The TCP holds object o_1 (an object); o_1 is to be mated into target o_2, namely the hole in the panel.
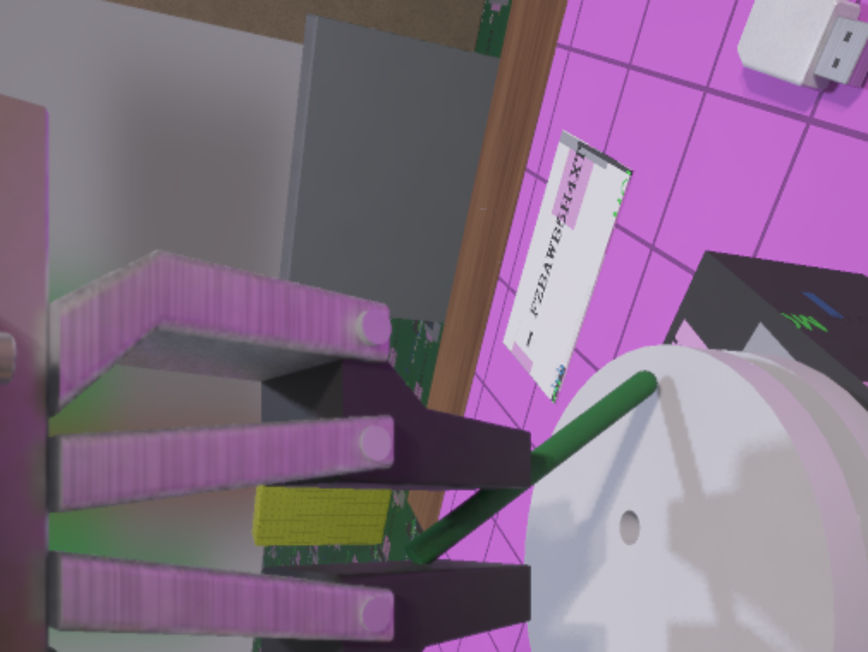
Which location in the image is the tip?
(653,377)
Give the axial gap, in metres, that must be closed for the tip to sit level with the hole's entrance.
0.0018 m
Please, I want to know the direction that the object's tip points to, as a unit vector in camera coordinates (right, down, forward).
[0.76, -0.57, 0.31]
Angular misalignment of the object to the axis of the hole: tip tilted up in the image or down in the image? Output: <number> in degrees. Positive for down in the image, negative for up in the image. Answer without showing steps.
-35
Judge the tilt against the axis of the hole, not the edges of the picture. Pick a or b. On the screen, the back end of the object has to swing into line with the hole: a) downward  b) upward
b
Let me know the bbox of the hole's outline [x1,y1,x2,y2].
[619, 510, 639, 545]
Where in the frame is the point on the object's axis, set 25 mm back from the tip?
(552,452)
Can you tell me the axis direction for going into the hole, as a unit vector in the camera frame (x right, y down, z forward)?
[0.92, 0.00, 0.39]
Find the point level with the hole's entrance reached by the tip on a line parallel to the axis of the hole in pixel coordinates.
(661,377)
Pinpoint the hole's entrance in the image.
(629,527)
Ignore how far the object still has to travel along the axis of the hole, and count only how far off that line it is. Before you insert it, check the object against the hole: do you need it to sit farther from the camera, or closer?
Farther
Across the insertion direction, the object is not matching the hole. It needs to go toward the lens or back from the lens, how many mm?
Back from the lens, 7.6 mm.
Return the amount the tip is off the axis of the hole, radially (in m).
0.0291
